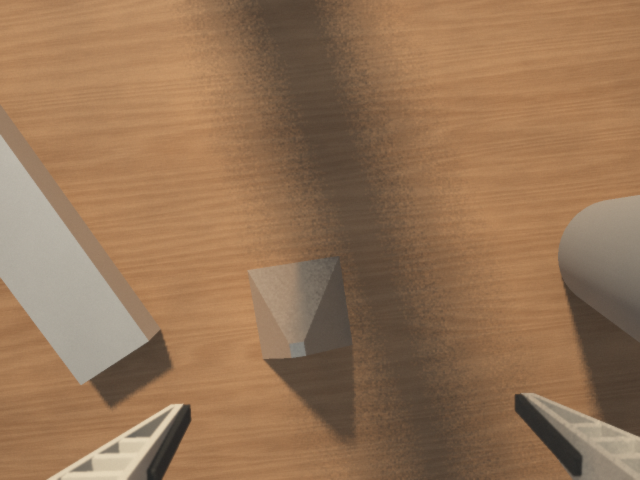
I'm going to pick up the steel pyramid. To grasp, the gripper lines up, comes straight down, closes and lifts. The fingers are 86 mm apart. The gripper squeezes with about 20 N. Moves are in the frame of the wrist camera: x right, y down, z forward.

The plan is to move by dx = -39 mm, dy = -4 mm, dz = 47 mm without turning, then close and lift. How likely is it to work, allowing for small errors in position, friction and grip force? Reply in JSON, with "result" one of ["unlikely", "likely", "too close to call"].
{"result": "too close to call"}

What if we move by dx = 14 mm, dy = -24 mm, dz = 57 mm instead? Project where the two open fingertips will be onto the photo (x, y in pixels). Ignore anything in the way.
(266, 298) and (494, 291)

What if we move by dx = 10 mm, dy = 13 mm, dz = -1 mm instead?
(227, 463) and (552, 452)

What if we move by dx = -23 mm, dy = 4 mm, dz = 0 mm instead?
(104, 426) and (427, 415)

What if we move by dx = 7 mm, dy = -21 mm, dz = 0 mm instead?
(219, 331) and (541, 322)

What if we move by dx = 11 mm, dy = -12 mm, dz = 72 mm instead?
(263, 323) and (474, 317)

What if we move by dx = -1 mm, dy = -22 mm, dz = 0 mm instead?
(188, 330) and (510, 320)

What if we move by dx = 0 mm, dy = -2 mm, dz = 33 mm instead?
(216, 370) and (475, 363)

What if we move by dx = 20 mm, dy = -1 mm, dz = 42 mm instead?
(278, 369) and (524, 361)
